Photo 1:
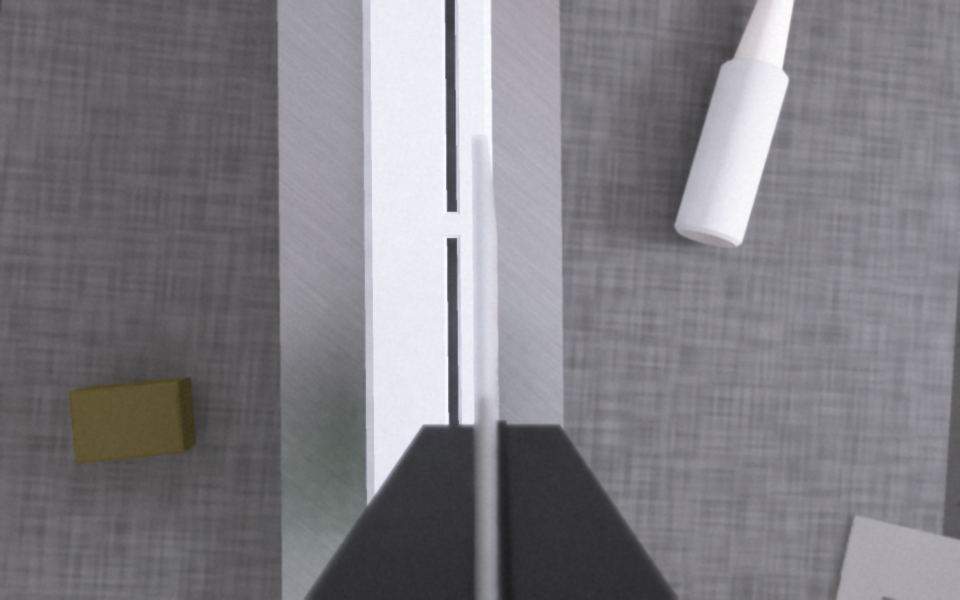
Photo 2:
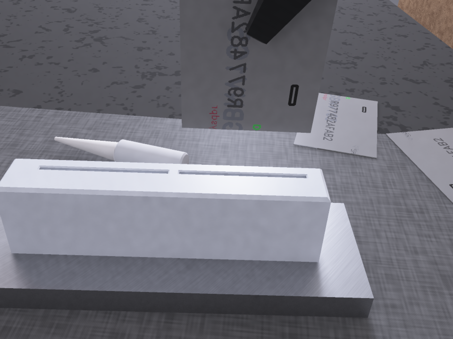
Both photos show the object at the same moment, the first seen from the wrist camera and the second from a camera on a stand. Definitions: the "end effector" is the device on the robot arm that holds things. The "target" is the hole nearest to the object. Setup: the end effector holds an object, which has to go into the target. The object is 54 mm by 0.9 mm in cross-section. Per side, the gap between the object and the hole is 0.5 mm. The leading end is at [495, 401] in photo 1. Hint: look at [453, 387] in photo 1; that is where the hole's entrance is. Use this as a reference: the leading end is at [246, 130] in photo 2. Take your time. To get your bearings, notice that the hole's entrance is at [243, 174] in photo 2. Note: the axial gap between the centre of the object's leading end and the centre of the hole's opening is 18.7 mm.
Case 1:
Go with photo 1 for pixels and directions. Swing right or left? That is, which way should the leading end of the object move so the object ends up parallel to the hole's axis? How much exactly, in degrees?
left, 7°
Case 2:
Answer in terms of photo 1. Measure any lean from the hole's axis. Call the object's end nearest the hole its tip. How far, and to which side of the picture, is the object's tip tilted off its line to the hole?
7° to the right
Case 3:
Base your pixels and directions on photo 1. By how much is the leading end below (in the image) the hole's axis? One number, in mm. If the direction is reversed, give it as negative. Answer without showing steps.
0.4
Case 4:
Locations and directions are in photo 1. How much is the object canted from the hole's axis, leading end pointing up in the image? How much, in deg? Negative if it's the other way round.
1
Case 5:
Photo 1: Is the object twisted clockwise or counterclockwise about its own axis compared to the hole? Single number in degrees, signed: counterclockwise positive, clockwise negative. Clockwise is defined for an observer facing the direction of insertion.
0
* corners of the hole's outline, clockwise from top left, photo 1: [446, 240], [457, 240], [460, 535], [449, 535]
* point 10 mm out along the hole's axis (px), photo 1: [457, 393]
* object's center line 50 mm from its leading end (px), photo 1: [491, 463]
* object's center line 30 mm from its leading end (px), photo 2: [252, 66]
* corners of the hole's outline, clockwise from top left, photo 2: [180, 170], [305, 174], [305, 177], [180, 173]
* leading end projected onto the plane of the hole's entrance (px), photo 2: [243, 166]
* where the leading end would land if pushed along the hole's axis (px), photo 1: [483, 389]
